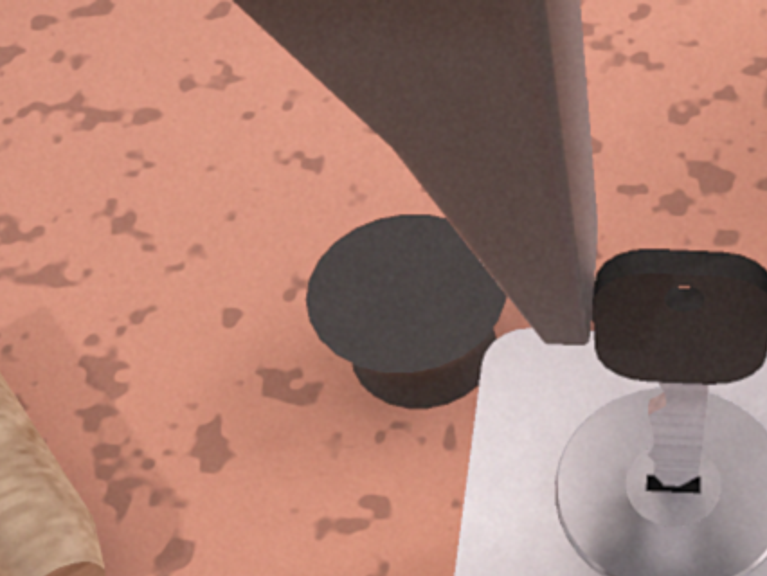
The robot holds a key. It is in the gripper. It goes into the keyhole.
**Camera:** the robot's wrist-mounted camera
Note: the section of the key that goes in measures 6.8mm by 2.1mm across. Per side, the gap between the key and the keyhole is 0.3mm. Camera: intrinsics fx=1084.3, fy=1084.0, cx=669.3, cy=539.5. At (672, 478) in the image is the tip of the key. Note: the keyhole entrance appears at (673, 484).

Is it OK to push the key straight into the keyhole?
Yes. It's lined up and straight, so guide it straight in.
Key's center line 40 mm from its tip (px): (685, 281)
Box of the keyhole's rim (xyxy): [645, 474, 701, 494]
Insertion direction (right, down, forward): [-0.03, 0.44, 0.90]
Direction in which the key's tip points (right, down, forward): [-0.03, 0.44, 0.90]
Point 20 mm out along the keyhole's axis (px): (679, 401)
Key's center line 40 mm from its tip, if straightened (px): (685, 281)
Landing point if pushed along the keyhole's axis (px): (671, 483)
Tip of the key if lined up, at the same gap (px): (673, 479)
